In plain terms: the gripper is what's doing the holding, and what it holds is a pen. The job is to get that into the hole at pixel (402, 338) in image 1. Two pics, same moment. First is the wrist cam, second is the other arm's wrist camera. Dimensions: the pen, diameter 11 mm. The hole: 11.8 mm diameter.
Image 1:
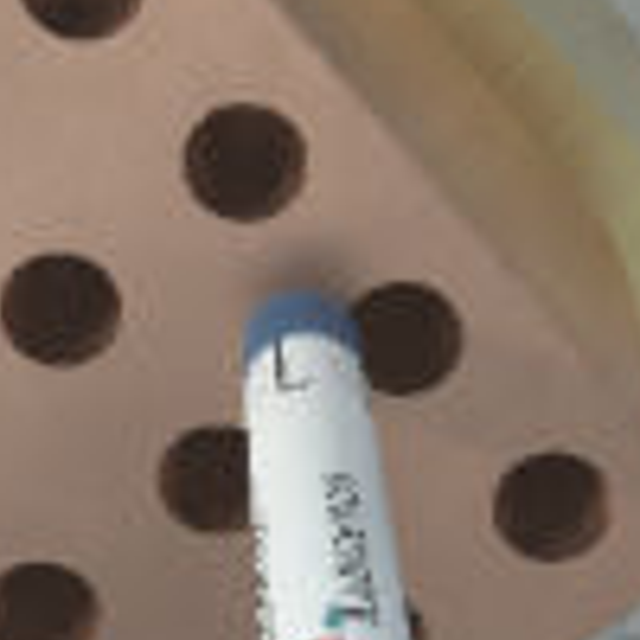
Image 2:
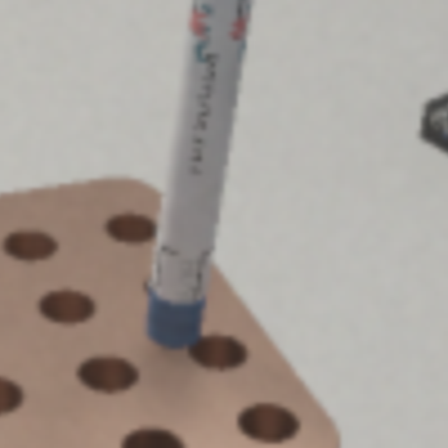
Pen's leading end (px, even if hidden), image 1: (300, 341)
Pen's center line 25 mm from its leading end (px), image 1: (313, 452)
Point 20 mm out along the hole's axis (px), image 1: (408, 425)
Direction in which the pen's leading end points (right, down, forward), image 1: [-0.03, -0.34, 0.94]
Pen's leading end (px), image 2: (172, 334)
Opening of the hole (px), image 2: (218, 352)
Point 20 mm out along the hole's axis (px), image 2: (227, 267)
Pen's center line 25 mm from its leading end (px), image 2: (187, 229)
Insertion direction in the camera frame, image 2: [-0.07, 0.89, 0.45]
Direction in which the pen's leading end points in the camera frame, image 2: [-0.11, 0.88, 0.47]
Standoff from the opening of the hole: 1 mm
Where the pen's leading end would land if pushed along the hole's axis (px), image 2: (171, 340)
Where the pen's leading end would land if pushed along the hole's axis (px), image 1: (300, 335)
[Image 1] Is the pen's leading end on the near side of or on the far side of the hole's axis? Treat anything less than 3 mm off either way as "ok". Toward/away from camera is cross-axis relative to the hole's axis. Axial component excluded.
ok
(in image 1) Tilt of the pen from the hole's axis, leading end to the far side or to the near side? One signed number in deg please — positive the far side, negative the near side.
0
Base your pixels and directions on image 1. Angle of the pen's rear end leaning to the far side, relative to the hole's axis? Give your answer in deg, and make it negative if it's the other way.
0
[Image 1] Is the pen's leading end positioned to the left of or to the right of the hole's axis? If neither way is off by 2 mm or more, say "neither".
Left
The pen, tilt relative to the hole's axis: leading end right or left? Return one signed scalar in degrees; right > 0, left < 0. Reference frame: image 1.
-3
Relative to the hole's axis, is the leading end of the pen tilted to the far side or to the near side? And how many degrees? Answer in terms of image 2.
1° to the far side
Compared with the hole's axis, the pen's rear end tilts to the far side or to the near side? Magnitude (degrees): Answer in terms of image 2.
1° to the near side
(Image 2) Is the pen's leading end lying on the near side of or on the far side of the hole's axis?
Far side
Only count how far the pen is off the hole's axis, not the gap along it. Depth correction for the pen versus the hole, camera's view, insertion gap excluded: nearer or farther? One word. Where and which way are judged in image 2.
nearer
